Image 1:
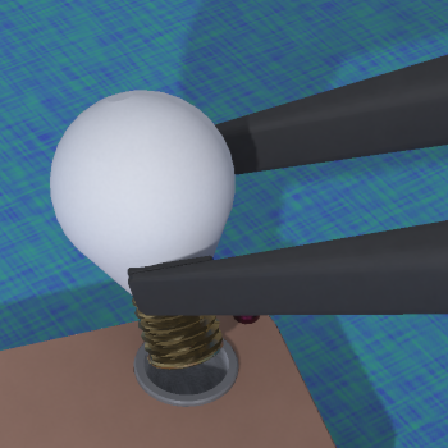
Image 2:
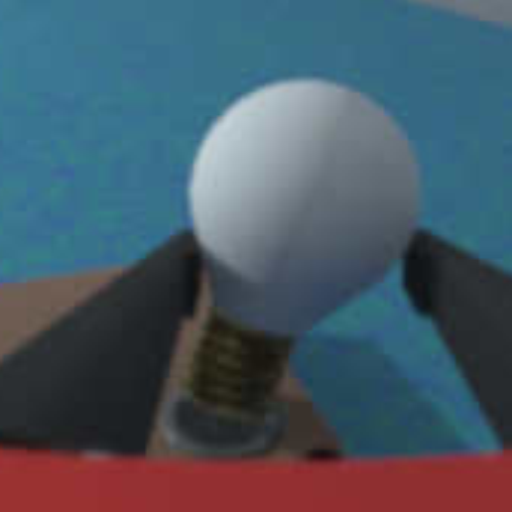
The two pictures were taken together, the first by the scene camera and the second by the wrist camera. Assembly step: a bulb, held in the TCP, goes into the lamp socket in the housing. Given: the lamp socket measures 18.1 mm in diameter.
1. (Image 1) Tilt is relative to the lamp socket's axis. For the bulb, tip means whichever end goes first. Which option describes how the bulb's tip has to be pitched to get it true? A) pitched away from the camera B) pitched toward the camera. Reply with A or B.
A
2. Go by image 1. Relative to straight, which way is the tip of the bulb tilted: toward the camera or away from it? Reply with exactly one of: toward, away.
toward
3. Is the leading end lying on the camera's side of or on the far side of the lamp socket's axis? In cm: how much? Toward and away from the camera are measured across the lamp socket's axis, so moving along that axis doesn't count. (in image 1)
0.02 cm to the camera's side
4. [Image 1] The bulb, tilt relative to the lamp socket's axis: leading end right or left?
right
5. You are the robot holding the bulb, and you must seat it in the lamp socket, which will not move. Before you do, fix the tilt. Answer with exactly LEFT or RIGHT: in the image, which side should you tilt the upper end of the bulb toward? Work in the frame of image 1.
RIGHT
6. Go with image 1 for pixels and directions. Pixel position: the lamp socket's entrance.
(186, 363)
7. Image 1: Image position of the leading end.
(186, 352)
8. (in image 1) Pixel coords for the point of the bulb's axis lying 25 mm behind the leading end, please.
(158, 245)
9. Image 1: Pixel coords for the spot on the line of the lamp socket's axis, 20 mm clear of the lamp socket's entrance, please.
(187, 297)
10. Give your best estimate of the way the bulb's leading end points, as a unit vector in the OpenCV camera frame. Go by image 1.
[0.23, 0.91, 0.35]
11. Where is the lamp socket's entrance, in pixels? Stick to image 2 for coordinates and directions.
(224, 413)
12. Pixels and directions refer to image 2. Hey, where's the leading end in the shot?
(222, 398)
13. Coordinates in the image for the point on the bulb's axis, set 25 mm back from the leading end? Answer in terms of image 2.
(275, 270)
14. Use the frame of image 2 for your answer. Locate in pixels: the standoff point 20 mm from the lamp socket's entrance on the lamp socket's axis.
(221, 321)
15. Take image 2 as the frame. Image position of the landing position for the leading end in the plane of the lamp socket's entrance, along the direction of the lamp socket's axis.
(223, 413)
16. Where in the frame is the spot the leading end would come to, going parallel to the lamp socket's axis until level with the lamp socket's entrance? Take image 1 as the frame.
(186, 363)
